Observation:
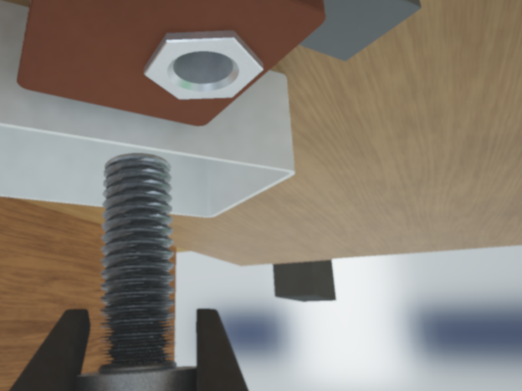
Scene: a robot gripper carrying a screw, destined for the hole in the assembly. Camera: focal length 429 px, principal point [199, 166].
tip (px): [137, 165]
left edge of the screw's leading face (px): [106, 166]
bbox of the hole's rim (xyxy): [172, 54, 233, 88]
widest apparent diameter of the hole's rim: 60 px
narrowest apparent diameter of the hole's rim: 34 px
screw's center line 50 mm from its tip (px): [138, 348]
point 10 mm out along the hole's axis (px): [203, 97]
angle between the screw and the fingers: 36 degrees
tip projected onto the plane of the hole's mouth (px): [143, 56]
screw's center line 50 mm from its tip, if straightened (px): [128, 348]

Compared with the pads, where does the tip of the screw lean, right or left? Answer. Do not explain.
left

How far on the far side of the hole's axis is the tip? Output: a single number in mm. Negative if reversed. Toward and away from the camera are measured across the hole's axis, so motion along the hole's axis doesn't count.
-8.1

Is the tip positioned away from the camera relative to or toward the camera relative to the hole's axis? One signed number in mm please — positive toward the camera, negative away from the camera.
8.1

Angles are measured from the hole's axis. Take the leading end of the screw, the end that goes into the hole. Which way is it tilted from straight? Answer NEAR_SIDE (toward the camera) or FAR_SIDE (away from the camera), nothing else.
FAR_SIDE

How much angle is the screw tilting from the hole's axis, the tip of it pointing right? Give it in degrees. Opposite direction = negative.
-3
